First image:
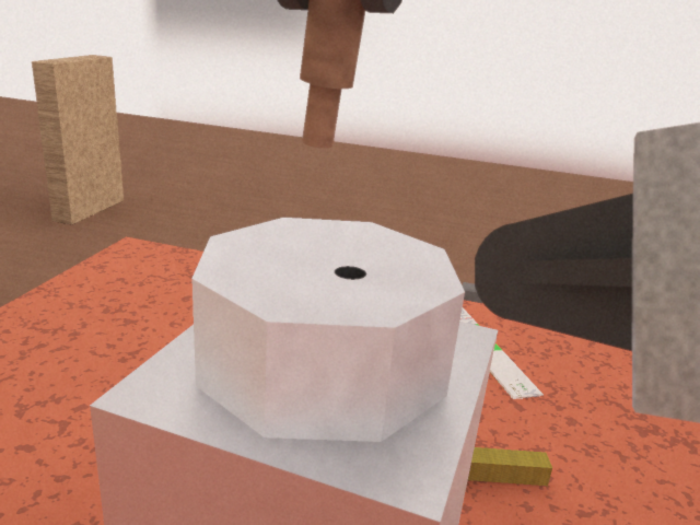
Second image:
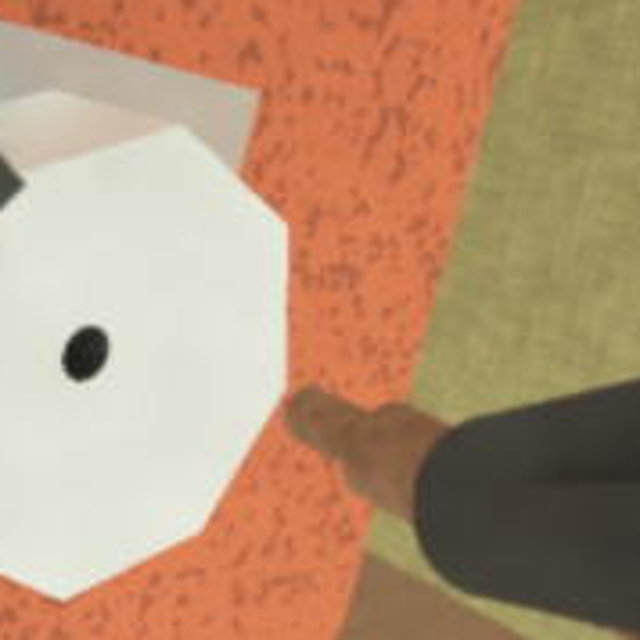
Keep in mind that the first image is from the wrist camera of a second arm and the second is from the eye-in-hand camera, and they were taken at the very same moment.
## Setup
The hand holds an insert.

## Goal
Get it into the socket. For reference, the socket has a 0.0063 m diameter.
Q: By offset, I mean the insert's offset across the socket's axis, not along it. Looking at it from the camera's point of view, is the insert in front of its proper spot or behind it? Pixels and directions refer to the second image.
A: behind

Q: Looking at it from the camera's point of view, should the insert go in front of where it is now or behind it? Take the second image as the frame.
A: front
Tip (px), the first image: (317, 143)
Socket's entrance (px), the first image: (350, 272)
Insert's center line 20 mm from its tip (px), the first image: (335, 22)
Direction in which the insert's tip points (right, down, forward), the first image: [-0.16, 0.88, 0.45]
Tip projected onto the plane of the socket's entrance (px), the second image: (143, 336)
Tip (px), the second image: (303, 412)
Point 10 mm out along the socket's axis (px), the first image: (354, 223)
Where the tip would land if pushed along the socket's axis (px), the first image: (310, 269)
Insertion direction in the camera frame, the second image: [-0.60, -0.39, 0.70]
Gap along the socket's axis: 24.3 mm

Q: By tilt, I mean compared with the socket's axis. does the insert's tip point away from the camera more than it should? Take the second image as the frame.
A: yes

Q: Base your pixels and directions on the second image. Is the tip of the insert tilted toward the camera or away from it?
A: away

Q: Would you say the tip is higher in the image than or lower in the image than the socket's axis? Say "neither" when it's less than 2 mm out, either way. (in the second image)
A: Higher

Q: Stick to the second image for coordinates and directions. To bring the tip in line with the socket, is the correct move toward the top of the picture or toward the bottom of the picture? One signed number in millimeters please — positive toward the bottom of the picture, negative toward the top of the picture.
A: 4.3
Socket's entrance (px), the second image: (86, 353)

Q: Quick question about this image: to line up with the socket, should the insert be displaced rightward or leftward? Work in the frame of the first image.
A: It should be displaced rightward.

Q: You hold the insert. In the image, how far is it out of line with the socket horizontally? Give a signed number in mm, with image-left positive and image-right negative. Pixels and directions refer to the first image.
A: +7.7 mm
